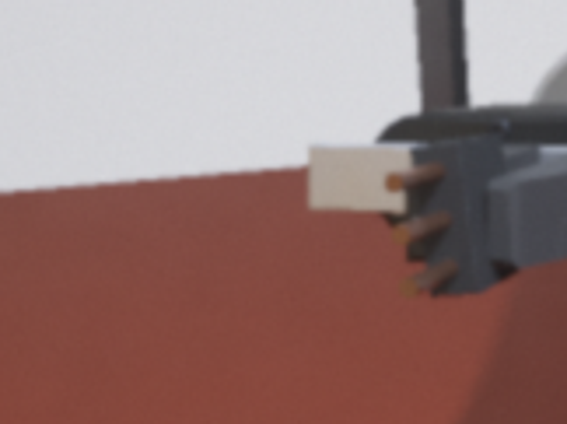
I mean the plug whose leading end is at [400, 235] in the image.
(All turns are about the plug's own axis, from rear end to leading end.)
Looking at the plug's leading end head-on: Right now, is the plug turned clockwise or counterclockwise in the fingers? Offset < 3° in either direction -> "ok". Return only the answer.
Counterclockwise

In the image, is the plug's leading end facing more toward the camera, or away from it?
Toward

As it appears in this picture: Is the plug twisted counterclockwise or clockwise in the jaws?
Counterclockwise
